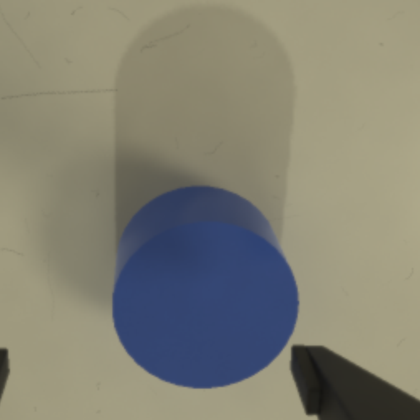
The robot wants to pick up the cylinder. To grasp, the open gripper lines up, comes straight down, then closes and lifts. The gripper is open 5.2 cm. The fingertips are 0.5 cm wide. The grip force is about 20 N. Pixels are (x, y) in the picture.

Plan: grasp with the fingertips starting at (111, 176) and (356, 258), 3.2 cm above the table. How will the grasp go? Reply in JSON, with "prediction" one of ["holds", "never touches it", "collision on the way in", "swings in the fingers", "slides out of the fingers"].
{"prediction": "never touches it"}
